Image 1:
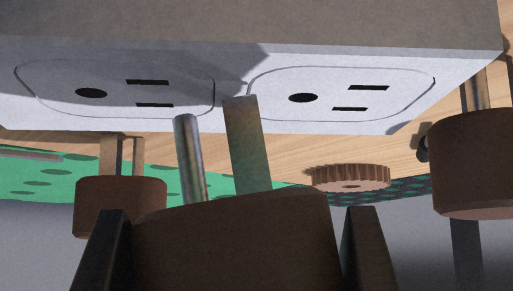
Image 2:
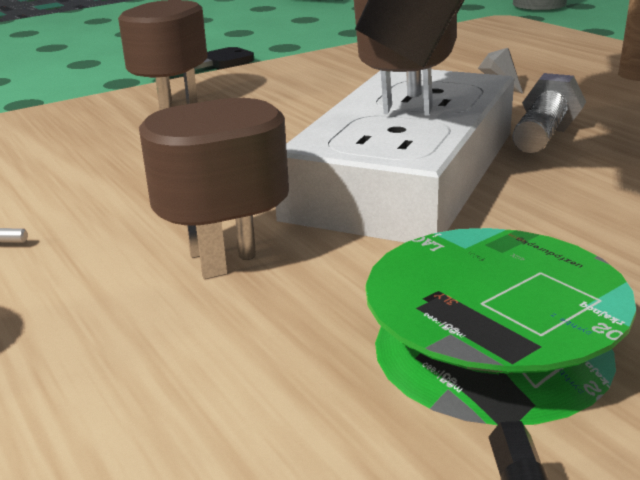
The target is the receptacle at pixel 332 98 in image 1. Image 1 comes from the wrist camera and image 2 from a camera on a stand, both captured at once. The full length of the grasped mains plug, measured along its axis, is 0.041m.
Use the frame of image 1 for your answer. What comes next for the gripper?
Tilt the grasped mains plug's back end 9° left, pivoting on its tip. Roll it 7° clockwise, as seen from its back end. Shift the grasped mains plug 22.8 mm right and 2.0 mm away from the camera. Then guide it straight in.
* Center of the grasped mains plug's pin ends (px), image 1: [214, 111]
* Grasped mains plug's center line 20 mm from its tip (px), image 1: [230, 215]
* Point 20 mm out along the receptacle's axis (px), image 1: [337, 201]
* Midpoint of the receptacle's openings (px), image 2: [390, 136]
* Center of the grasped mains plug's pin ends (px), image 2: [411, 103]
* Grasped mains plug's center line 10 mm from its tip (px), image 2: [409, 73]
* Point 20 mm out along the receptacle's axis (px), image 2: [390, 69]
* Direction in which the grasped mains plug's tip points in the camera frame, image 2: [0.11, 0.81, 0.58]
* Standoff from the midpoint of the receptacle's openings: 2.7 mm
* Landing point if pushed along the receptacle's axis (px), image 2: [411, 111]
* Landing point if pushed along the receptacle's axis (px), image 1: [214, 97]
